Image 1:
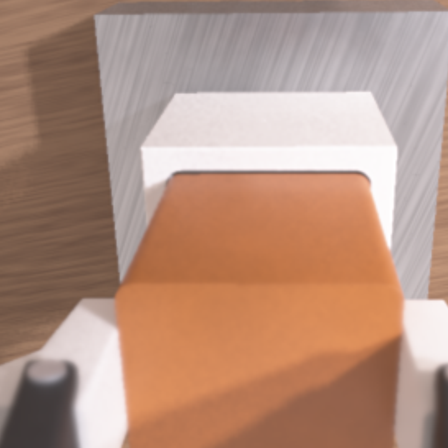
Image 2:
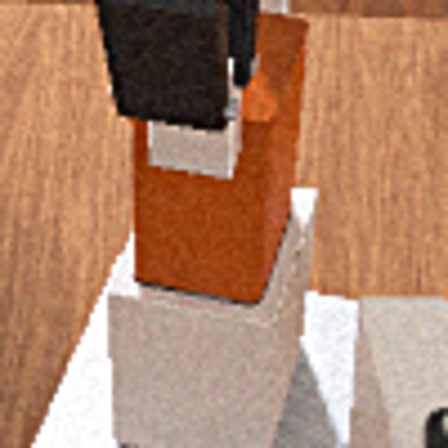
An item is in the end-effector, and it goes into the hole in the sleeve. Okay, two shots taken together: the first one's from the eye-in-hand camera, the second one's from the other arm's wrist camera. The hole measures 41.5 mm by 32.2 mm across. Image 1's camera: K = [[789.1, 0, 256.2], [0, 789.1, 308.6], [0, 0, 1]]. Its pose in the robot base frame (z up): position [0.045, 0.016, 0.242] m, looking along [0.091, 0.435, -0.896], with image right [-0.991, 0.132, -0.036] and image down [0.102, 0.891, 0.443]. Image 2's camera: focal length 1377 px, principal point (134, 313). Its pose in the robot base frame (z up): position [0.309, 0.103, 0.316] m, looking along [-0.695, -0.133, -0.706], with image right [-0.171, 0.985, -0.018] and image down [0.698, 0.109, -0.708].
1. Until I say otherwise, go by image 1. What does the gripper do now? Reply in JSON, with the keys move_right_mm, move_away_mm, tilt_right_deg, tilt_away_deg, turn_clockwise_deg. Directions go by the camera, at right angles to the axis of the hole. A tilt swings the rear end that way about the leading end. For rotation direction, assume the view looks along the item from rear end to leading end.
{"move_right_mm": 0.0, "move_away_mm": -0.1, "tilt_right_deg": 0, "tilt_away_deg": 0, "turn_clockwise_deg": 0}
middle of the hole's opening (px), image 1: (268, 245)
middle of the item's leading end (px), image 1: (268, 247)
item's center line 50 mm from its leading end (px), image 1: (260, 372)
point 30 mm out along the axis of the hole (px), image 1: (264, 309)
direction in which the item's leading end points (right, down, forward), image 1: [0.04, -0.44, 0.90]
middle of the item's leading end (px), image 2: (216, 236)
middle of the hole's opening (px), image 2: (215, 239)
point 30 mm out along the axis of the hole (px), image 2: (218, 143)
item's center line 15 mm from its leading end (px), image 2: (217, 189)
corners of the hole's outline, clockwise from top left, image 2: (175, 177), (297, 198), (260, 309), (129, 283)
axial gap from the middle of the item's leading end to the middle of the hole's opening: 1.1 mm
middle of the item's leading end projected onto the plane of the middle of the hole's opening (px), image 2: (216, 239)
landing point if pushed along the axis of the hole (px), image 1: (268, 245)
